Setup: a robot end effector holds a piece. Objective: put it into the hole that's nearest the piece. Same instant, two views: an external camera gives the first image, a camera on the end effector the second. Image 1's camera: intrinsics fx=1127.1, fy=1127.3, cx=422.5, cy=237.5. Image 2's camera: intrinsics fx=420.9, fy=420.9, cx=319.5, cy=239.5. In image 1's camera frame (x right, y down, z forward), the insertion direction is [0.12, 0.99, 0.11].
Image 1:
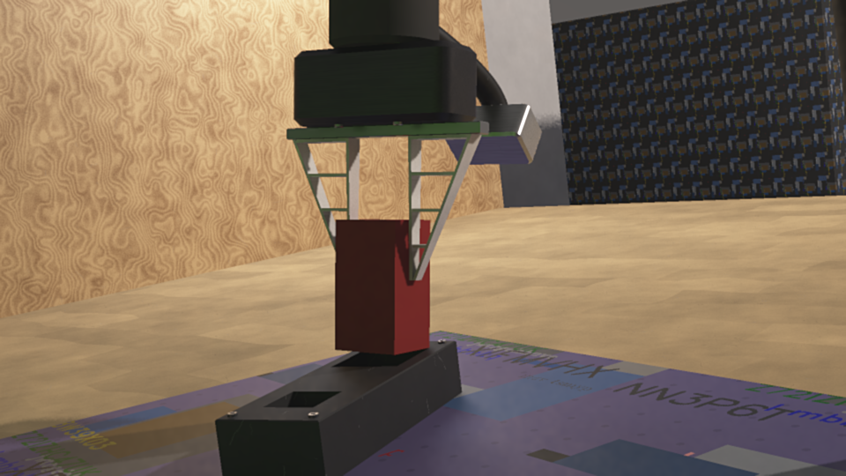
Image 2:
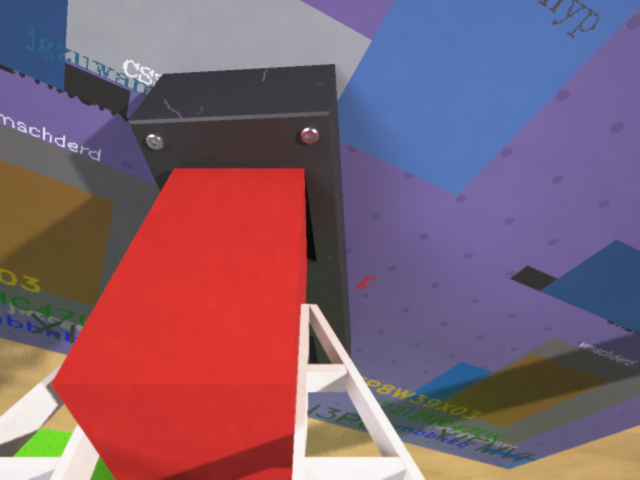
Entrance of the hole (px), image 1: [380, 357]
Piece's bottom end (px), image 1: [382, 348]
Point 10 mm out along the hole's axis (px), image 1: [378, 337]
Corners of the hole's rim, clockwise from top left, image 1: [330, 367], [365, 349], [428, 348], [397, 366]
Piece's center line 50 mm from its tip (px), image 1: [383, 248]
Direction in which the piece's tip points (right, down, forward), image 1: [-0.01, 1.00, 0.02]
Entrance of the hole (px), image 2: [251, 223]
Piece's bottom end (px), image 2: [246, 221]
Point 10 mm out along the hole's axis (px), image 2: [245, 247]
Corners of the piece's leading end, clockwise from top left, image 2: [174, 168], [304, 168], [306, 266], [197, 266]
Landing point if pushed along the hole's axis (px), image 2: [248, 213]
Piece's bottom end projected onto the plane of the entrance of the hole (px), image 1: [383, 355]
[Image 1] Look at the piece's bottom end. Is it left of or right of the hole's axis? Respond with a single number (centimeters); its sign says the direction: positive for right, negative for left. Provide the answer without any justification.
+0.17
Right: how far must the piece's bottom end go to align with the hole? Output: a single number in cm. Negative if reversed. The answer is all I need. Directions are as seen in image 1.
-0.17
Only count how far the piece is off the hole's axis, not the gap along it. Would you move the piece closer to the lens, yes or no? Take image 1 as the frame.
Yes
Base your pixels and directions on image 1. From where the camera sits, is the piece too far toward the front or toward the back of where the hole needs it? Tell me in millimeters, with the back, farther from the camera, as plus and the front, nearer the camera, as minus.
+3.5 mm
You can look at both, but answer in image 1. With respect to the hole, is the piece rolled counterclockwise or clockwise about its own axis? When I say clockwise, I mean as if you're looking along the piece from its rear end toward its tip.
Clockwise
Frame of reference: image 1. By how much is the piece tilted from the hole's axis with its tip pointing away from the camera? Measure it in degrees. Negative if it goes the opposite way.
-5
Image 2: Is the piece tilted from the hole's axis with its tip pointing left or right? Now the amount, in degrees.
Left, 1 deg
